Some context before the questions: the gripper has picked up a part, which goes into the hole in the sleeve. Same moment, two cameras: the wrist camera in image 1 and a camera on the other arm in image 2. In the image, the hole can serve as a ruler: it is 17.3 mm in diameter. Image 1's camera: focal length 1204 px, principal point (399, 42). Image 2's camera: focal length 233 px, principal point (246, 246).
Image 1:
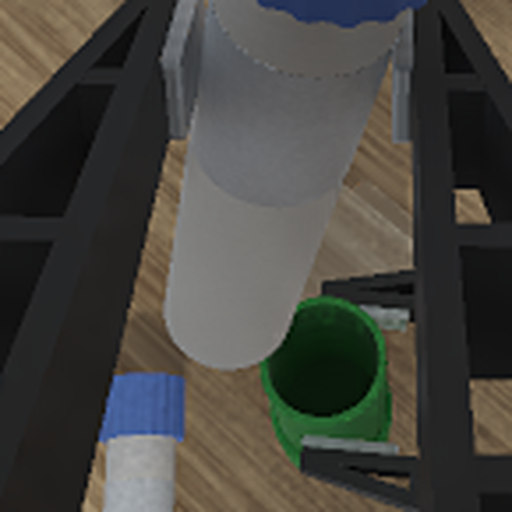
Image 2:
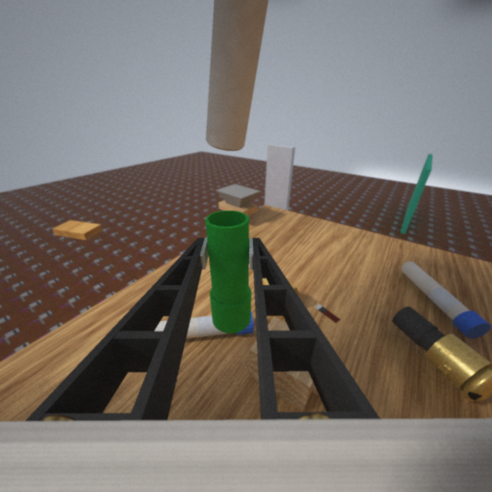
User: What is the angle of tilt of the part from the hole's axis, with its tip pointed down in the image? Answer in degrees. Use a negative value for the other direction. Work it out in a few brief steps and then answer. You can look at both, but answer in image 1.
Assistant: Tip at (227, 310)
50 mm back along its center line: (277, 118)
If it were straight, that would be at (171, 187)
The difference has a component of 75.5 px up in the image
At about 9.7 px/mm, that's 75.5 / 9.7 = 7.8 mm
Its back end leans asin(7.8 / 50) = 9° that way, so its tip points down in the image
=> 9
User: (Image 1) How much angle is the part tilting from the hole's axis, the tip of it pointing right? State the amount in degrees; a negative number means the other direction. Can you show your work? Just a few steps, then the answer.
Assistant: Tip at (227, 310)
50 mm back along its center line: (277, 118)
If it were straight, that would be at (171, 187)
The difference has a component of 99.9 px right
At about 10.4 px/mm, that's 99.9 / 10.4 = 9.6 mm
Its back end leans asin(9.6 / 50) = 11° that way, so its tip points left
=> -11
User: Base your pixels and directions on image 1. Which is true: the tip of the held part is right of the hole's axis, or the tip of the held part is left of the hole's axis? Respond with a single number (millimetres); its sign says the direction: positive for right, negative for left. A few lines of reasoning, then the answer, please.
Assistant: Tip at (227, 310), hole at (323, 359)
Gap along the axis ≈ 29.4 mm
Pushed straight in, it lands at (248, 355)
Its miss has a component of 74.9 px left
Scale that way ≈ 6.52 px/mm
Offset = 74.9 / 6.52 = 11.5 mm
=> -11.5
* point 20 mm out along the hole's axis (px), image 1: (317, 330)
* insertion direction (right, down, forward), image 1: [-0.02, 0.44, 0.90]
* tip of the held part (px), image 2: (225, 144)
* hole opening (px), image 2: (227, 218)
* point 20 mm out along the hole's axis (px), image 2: (225, 173)
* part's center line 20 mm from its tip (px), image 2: (231, 89)
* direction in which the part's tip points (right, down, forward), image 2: [-0.17, 0.75, 0.64]
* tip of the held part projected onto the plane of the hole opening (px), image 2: (227, 208)
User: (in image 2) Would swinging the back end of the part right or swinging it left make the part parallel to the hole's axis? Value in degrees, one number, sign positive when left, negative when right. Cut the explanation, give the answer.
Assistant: 9
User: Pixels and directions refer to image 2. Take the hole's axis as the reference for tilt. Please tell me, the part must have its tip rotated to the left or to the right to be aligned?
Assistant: To the right.
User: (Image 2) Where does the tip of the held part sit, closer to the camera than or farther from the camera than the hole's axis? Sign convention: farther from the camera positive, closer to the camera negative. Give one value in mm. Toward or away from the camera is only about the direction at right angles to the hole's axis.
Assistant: 11.5
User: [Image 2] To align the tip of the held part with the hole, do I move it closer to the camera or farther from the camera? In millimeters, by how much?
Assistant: 11.5 mm closer
